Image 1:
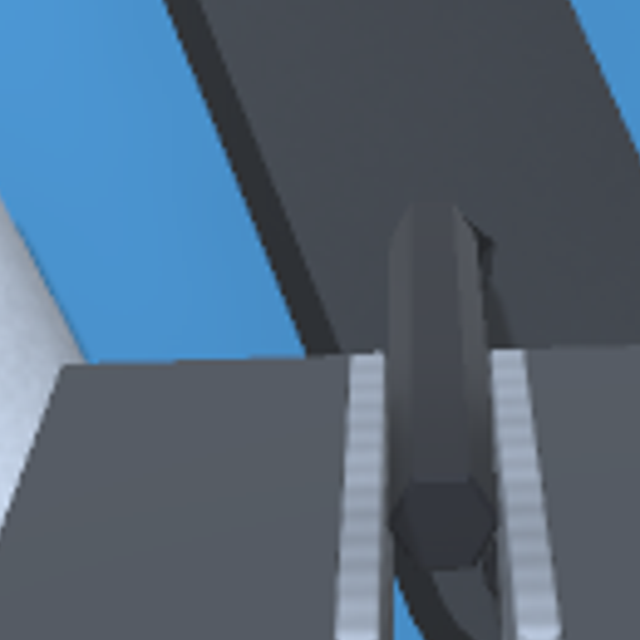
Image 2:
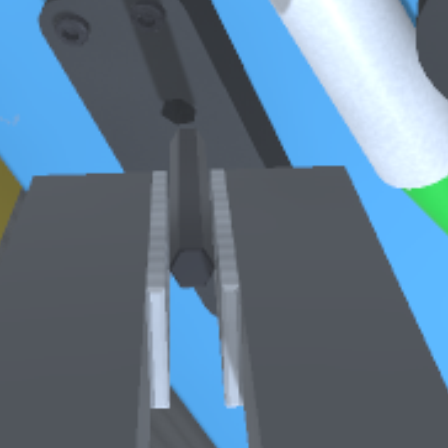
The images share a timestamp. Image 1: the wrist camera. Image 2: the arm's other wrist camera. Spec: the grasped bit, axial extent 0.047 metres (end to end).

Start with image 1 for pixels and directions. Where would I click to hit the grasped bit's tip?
(433, 237)
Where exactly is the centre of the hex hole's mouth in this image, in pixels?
(452, 257)
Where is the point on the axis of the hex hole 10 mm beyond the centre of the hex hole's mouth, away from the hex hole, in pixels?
(489, 214)
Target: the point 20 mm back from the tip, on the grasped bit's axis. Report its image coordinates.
(436, 338)
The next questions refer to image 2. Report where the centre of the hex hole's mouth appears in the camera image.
(178, 111)
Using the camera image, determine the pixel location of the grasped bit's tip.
(187, 142)
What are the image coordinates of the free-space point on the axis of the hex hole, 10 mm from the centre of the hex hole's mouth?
(164, 161)
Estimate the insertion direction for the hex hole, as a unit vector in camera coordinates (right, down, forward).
[0.22, -0.62, 0.75]
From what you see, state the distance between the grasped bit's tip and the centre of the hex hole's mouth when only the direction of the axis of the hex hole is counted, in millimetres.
6.3 mm
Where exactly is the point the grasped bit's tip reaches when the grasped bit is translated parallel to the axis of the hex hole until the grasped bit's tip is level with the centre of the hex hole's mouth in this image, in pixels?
(195, 111)
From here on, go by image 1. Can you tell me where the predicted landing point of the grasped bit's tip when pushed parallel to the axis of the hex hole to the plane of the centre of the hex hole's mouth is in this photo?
(411, 264)
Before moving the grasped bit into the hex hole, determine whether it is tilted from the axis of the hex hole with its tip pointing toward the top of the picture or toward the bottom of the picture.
Up
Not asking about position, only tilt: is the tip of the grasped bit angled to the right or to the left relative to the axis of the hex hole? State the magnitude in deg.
Right, 10.4°
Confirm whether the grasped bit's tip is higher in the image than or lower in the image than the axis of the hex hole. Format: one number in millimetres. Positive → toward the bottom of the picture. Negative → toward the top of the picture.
0.5
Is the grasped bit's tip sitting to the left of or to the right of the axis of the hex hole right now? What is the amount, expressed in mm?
Left, 2.7 mm
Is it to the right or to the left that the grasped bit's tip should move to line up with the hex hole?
Right
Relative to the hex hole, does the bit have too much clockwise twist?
Yes.
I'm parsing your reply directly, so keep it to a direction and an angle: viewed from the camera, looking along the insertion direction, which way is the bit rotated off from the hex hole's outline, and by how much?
clockwise 17.6°
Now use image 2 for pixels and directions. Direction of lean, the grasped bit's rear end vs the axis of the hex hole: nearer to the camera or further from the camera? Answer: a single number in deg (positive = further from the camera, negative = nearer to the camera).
-32.8
